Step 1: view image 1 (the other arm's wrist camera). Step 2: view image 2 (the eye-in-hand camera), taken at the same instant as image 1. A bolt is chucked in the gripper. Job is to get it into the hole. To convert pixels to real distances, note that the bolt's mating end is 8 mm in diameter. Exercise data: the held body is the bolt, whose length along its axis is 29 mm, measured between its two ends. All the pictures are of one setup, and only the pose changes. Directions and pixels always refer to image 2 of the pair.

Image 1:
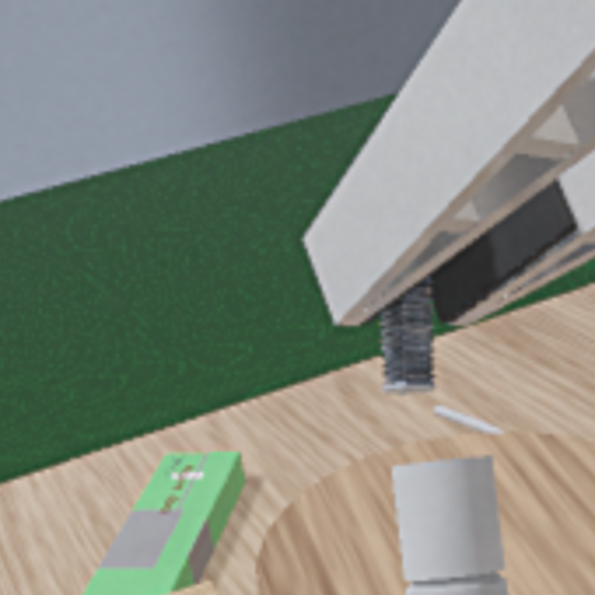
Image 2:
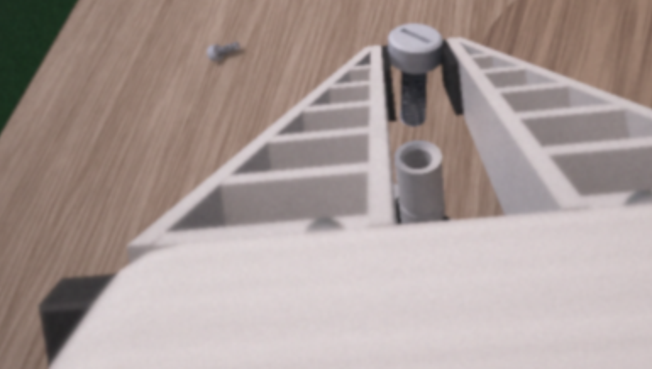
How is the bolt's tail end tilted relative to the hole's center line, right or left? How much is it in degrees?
6° right
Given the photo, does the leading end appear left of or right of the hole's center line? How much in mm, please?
0 mm

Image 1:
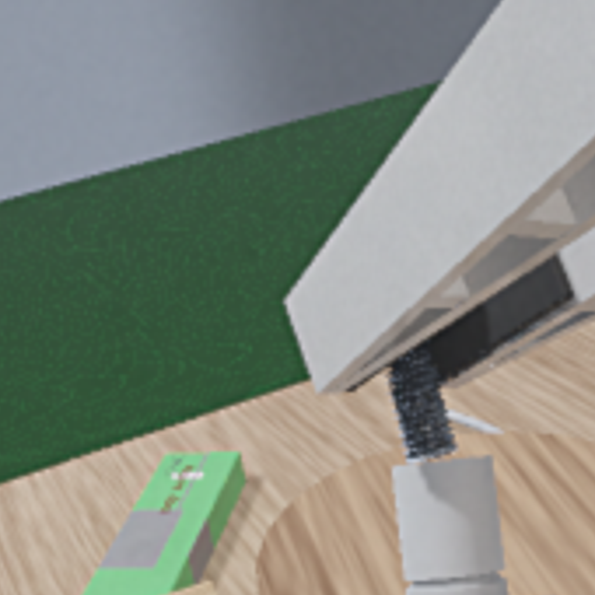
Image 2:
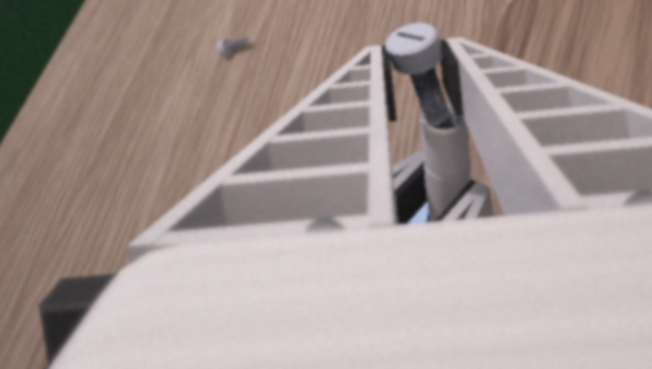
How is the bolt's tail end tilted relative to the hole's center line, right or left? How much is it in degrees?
12° left
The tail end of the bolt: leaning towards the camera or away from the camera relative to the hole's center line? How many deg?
2° towards
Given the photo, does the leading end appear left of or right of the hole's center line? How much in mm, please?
2 mm left

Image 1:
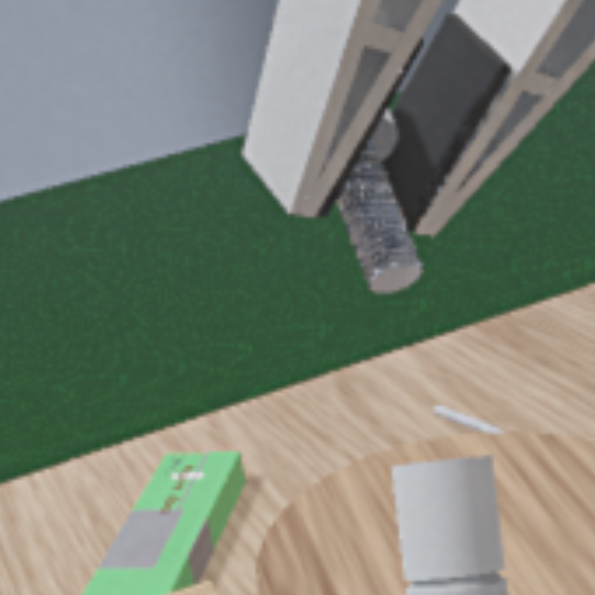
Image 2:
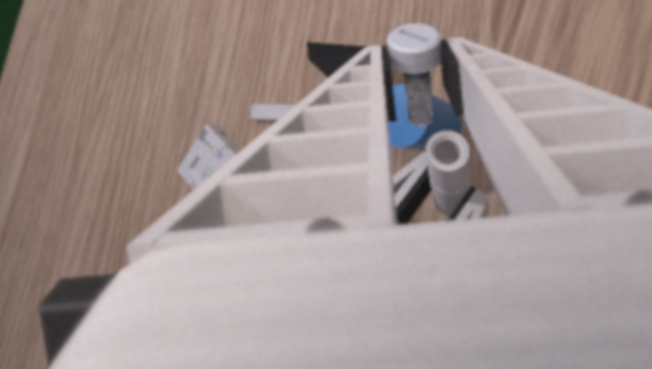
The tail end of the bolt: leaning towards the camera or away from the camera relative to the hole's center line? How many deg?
21° away
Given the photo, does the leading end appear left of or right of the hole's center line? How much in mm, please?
7 mm left

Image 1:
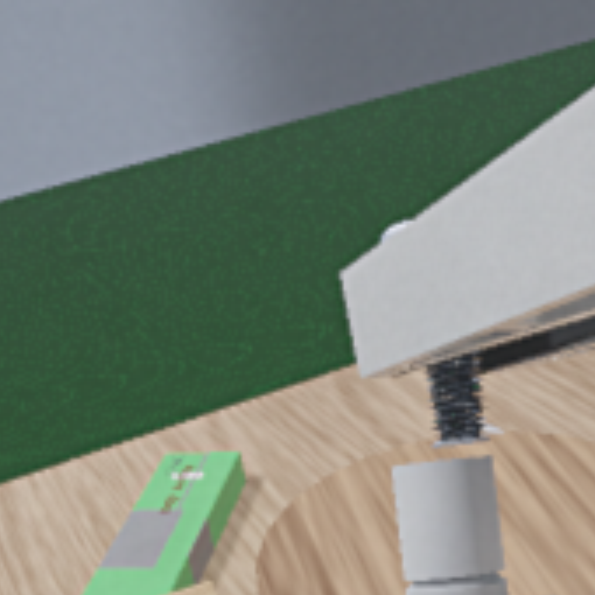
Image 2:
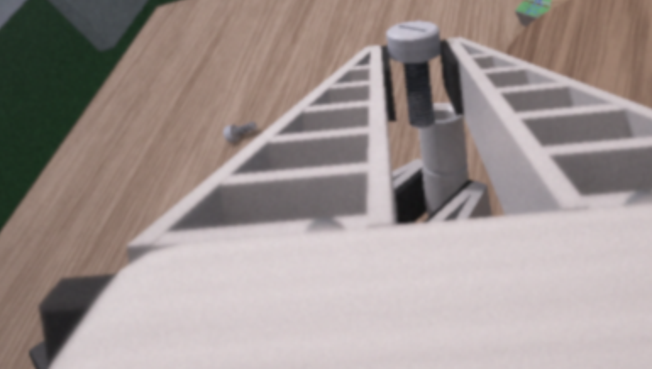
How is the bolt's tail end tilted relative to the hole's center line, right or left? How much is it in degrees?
0°
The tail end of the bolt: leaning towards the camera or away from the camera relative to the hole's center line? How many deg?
0°
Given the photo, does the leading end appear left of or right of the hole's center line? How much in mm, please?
6 mm left

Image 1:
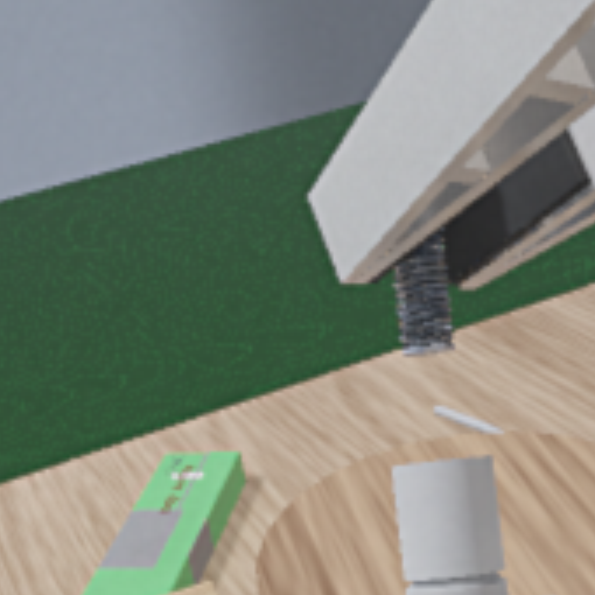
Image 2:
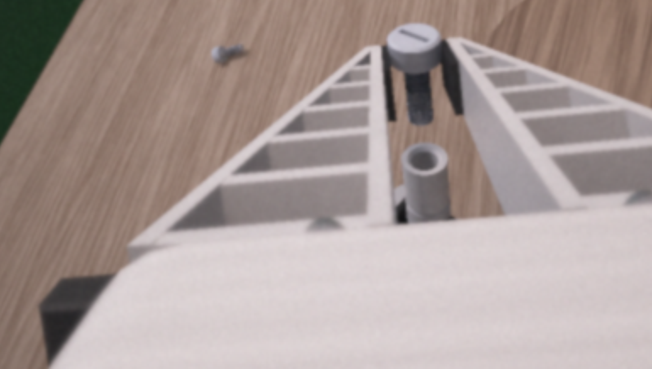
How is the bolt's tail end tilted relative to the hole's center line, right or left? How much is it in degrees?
0°
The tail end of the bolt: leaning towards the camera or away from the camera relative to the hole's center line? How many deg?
0°
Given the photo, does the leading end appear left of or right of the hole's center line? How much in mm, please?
0 mm

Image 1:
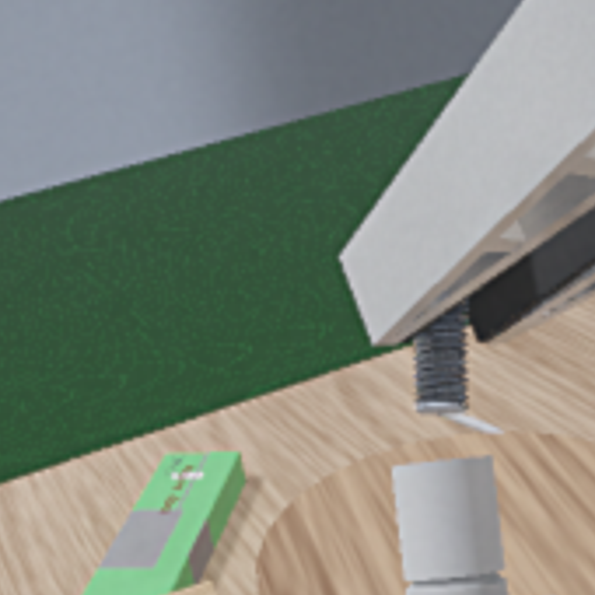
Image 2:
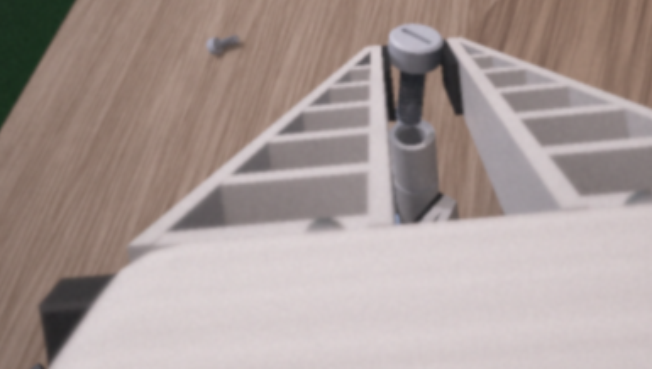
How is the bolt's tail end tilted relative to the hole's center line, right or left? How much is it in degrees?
9° right
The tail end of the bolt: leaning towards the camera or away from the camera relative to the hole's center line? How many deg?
0°
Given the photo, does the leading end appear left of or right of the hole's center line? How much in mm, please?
1 mm left
